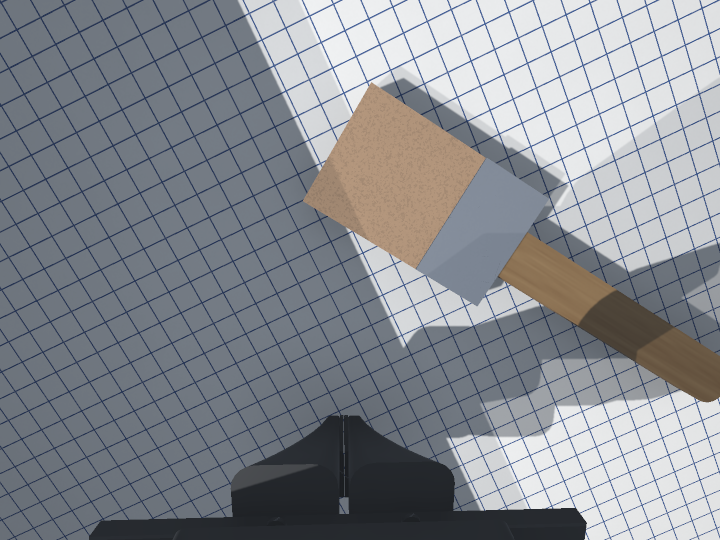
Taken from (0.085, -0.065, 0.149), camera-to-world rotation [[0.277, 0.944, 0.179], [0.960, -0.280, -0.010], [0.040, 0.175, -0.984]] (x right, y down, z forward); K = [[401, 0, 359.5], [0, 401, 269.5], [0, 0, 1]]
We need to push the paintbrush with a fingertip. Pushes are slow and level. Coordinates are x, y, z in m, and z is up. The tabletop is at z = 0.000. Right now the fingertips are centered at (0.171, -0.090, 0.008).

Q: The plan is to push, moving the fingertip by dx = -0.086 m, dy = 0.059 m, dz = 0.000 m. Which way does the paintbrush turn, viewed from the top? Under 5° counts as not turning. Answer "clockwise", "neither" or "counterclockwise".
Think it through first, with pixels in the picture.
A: The push goes from (343, 435) to (438, 171).
In the picture, it goes mostly up.
The center of mass is at (502, 249).
The push's line passes left of the center of mass.
Pushing up, left of the center of mass, turns it clockwise.
Answer: clockwise
